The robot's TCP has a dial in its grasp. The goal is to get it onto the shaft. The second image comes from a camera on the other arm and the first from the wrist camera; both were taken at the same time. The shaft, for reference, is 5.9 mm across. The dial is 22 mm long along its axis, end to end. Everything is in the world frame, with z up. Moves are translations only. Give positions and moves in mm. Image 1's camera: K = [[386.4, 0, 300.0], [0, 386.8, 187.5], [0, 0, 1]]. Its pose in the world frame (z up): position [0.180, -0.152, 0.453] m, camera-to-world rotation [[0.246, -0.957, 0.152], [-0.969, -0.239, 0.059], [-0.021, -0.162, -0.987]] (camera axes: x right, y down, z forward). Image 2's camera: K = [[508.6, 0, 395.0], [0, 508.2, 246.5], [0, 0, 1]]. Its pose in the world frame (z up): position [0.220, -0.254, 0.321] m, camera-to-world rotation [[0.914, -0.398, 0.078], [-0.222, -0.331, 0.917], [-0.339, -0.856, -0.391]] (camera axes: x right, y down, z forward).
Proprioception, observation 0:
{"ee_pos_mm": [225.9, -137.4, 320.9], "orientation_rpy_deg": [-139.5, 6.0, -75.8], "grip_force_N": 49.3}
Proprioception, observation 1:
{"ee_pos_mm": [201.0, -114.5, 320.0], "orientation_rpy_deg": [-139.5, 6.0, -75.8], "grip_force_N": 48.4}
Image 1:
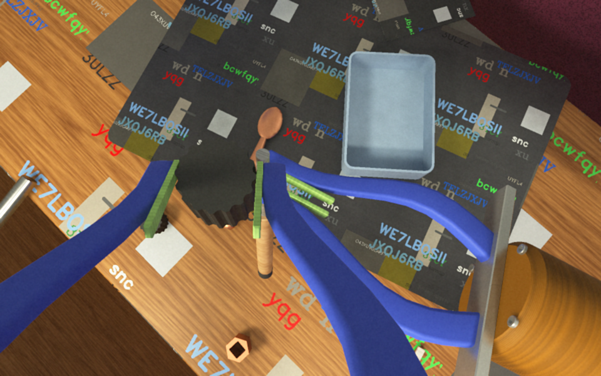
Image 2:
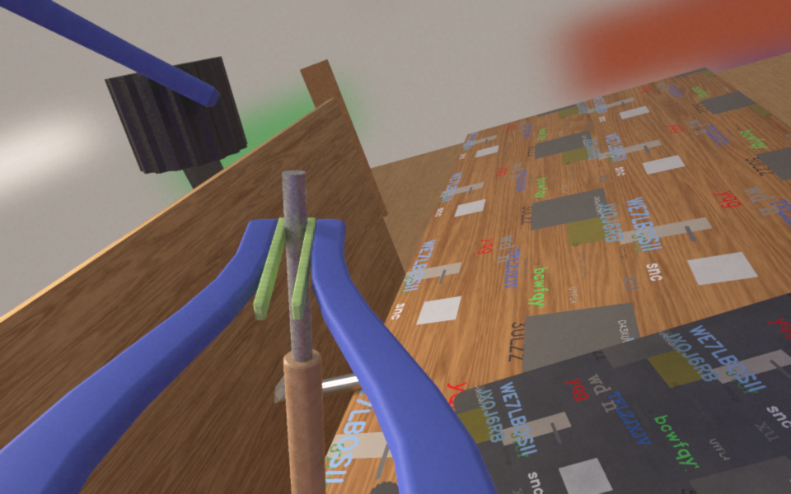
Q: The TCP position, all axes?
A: [201.0, -114.5, 320.0]
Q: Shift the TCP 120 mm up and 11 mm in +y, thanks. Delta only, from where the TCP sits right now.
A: [0.0, 11.0, 120.0]
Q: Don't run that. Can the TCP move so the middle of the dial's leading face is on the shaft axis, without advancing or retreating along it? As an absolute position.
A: [223.4, -122.6, 311.1]
